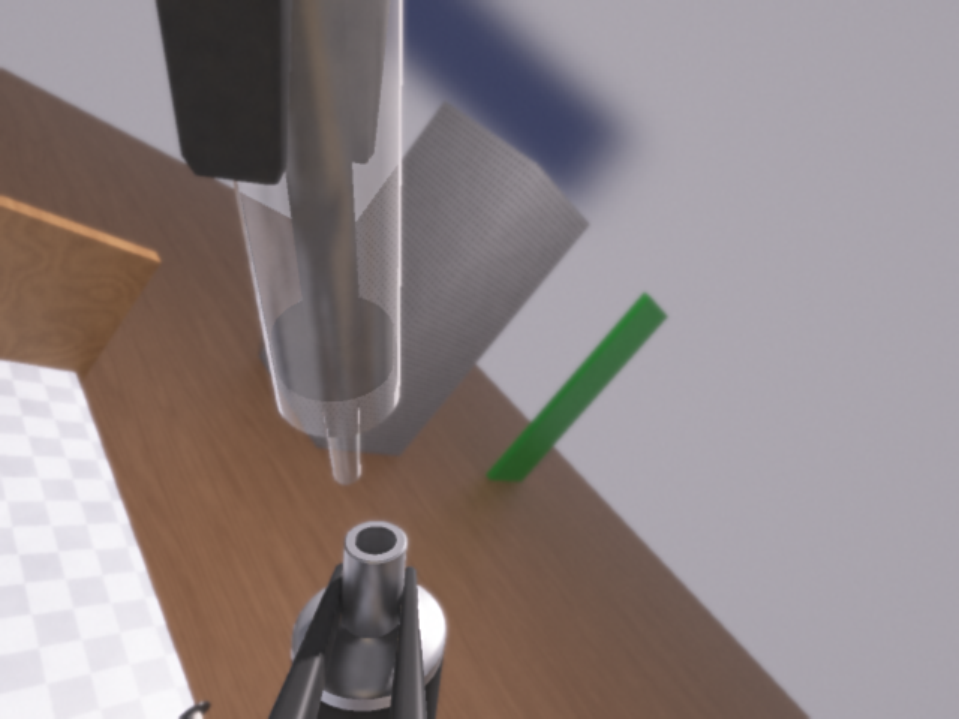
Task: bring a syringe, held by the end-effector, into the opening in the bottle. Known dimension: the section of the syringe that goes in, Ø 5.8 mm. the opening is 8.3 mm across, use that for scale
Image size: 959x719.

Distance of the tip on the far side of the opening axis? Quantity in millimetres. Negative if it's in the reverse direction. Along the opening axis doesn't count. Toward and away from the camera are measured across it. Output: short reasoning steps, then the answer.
Tip at [347, 474], opening at [375, 539]
Gap along the axis ≈ 17.0 mm
Pushed straight in, it lands at [344, 549]
Its miss has a component of 8.5 px closer to the camera
Scale that way ≈ 3.55 px/mm
Offset = 8.5 / 3.55 = 2.4 mm
=> -2.4
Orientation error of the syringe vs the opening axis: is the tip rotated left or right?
right
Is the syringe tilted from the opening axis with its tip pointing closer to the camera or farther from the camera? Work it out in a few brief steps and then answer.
If it were straight, the syringe would be seen about 56° from end-on
It's seen about 37° from end-on
Its back end leans 56 - 37 = 19° closer to the camera, so its tip points farther from the camera
=> farther
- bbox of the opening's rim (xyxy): [354, 526, 396, 554]
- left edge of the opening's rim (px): [354, 540]
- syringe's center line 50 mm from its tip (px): [324, 227]
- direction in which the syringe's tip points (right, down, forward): [-0.10, 0.74, 0.66]
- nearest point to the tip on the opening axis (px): [379, 466]
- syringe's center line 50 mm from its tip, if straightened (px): [355, 189]
